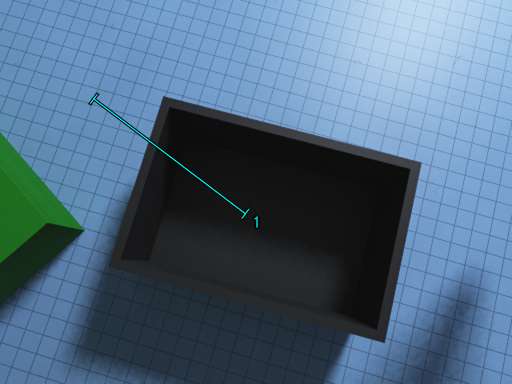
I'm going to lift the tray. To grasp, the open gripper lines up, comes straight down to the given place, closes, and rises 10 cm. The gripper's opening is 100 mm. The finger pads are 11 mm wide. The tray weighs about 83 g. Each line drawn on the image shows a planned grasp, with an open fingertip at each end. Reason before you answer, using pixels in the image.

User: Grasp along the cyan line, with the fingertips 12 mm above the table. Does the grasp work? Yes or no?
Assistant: Open fingertips: (93, 98) and (245, 213)
Way in: clear.
The fingers overlap it by 37 mm from their tips.
Width at the pads: 11 mm
Once gripped, the pads press on it head-on.
Weight: about 83 g
Center of mass: (266, 221), 58 mm horizontally from the middle of where it's gripped
The pads can hold that.
Answer: Yes
